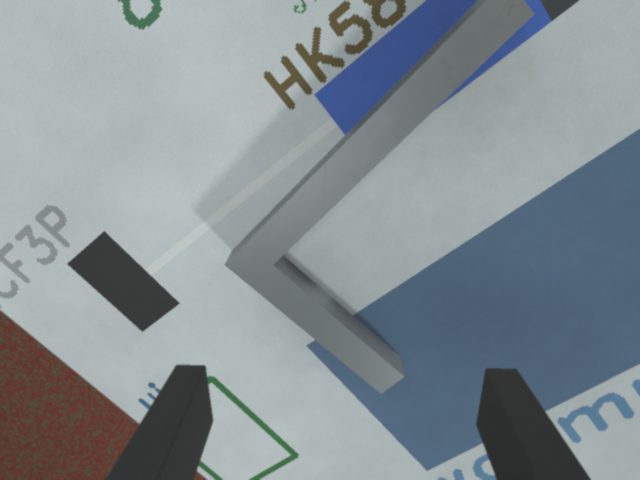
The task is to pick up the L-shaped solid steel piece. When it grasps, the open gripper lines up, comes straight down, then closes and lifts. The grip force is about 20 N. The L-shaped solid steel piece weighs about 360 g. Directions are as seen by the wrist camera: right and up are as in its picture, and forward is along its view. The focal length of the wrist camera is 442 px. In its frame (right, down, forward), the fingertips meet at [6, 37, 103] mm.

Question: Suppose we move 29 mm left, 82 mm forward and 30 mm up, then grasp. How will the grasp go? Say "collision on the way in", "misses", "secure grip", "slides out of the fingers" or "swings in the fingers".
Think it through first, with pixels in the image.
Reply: Open fingertips: [188, 254] and [338, 255]
Their height above the table: 8 mm
Way in: clear.
The fingers overlap it by 7 mm from their tips.
Width at the pads: 29 mm
Once gripped, the pads press on it about 20° from head-on.
Weight: about 360 g
Center of mass: [348, 220], 39 mm horizontally from the middle of where it's gripped
The pads can hold that.
Answer: secure grip

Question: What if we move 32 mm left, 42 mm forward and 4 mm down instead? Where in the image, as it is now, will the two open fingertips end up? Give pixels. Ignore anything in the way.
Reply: [146, 361] and [336, 363]

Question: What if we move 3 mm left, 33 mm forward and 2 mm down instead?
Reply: [226, 364] and [431, 367]

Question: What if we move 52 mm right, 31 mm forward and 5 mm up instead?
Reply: [403, 341] and [613, 343]

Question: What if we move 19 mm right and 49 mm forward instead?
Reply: [301, 344] and [485, 346]

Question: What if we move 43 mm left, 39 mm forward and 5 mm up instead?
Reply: [107, 335] and [301, 337]
